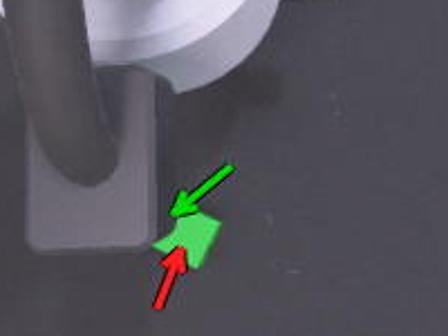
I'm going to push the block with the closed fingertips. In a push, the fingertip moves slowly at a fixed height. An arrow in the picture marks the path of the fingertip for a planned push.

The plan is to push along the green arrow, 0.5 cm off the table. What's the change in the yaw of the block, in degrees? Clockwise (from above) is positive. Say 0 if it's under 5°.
-28
